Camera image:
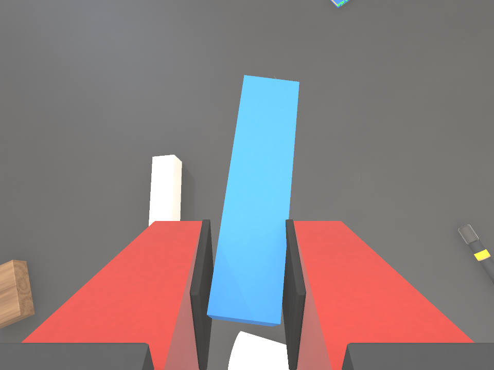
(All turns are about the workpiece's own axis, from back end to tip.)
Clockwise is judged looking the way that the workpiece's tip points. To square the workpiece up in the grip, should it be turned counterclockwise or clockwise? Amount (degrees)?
2 deg counterclockwise
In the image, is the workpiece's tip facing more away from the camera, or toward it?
Away
